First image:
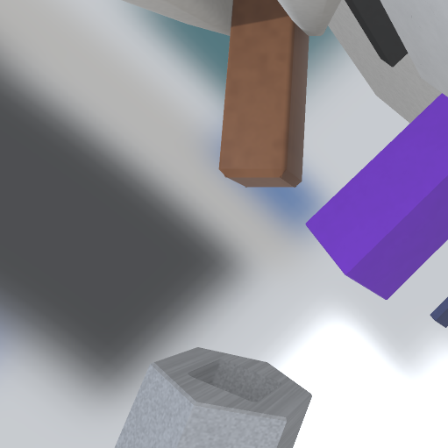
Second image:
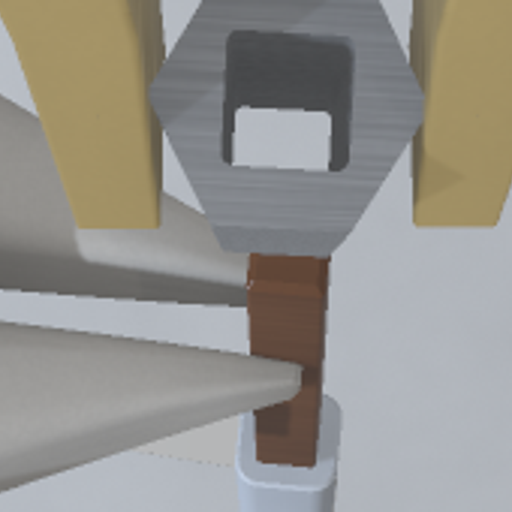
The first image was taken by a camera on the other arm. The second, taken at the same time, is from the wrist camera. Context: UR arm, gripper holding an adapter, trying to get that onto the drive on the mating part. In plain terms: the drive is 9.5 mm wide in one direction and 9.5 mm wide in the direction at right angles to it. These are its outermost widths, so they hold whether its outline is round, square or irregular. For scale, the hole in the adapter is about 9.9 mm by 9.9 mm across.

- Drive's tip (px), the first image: (262, 182)
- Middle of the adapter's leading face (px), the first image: (237, 378)
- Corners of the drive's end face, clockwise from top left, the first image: (224, 177), (281, 177), (296, 187), (245, 187)
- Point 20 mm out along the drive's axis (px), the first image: (253, 323)
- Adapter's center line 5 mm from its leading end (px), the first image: (223, 415)
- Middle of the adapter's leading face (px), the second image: (280, 159)
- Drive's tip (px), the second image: (289, 252)
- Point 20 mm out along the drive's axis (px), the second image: (289, 178)
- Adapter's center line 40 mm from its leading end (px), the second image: (286, 113)
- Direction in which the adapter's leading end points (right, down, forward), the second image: [0.00, -0.21, 0.98]
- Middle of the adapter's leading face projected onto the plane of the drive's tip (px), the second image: (281, 262)
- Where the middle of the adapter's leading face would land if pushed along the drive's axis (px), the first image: (251, 181)

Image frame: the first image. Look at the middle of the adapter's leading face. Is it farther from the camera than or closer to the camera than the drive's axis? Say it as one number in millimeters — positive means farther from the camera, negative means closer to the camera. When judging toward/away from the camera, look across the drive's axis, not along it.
0

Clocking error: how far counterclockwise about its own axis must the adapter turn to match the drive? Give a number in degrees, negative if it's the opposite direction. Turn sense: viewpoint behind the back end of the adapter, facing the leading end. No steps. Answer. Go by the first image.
-2.8

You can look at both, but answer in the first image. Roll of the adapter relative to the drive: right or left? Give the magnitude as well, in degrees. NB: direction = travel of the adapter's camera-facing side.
Left, 2.8 degrees

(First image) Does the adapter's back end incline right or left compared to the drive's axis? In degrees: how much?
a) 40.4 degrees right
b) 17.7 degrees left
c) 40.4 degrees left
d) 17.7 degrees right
b

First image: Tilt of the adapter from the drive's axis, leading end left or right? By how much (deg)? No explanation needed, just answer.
Right, 17.7 degrees

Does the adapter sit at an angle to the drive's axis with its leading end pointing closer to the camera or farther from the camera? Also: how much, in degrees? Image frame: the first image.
Closer, 9.8 degrees

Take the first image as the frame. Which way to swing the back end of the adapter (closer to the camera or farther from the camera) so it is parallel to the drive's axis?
Closer
